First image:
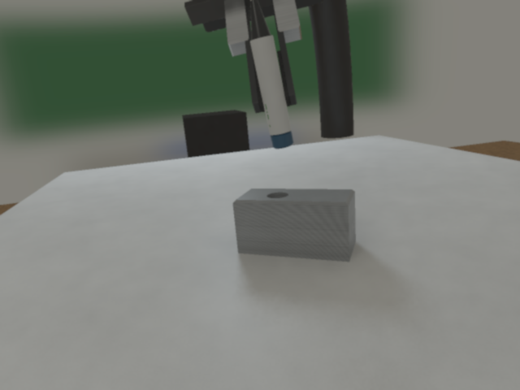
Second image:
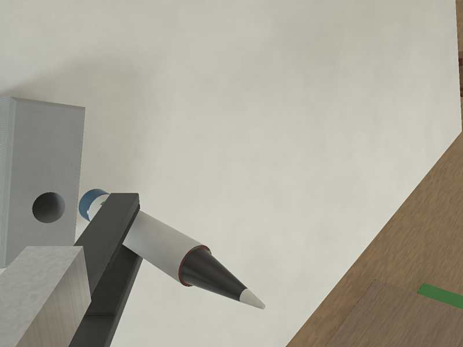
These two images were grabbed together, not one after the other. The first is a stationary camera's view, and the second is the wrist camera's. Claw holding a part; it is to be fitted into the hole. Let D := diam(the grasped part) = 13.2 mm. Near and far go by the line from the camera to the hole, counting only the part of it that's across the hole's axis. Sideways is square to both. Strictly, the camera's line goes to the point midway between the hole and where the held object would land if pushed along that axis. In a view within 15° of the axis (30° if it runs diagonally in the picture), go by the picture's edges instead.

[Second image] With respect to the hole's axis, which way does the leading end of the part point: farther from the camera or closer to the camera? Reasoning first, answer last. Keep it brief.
Leading end at (93, 203)
50 mm back along its center line: (169, 250)
If it were straight, that would be at (160, 234)
The difference has a component of 16.2 px farther from the camera
At about 2.53 px/mm, that's 16.2 / 2.53 = 6.4 mm
Its rear end leans asin(6.4 / 50) = 7° that way, so its leading end points closer to the camera
Answer: Closer
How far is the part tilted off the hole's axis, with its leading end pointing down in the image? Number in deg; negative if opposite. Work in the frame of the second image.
-3
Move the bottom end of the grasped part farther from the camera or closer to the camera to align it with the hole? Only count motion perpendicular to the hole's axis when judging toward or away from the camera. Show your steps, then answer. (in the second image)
The second image: leading end at (93, 203), hole at (49, 207)
The first image: leading end at (283, 146), hole at (277, 195)
Let g be the gap along the axis, d the offset away from the second image's camera, and s the offset downward in the second image
s ≈ -9.8 mm
In the second image it looks 12.7 mm out along the axis: 0.37 g + 0.93 d + 0.06 s = 12.7
In the first image it looks 29.6 mm out along the axis: 0.96 g - 0.18 d + 0.2 s = 29.6
Solving: g = 33.1 mm, d = 1.1 mm
Answer: Closer
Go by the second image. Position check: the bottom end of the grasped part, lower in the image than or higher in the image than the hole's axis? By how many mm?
Higher, 9.8 mm
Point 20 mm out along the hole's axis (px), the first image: (275, 165)
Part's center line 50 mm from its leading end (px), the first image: (266, 61)
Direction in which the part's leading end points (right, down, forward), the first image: [0.22, 0.93, 0.31]
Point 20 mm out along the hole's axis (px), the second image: (65, 217)
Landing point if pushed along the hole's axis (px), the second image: (63, 190)
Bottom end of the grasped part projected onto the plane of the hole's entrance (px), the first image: (286, 197)
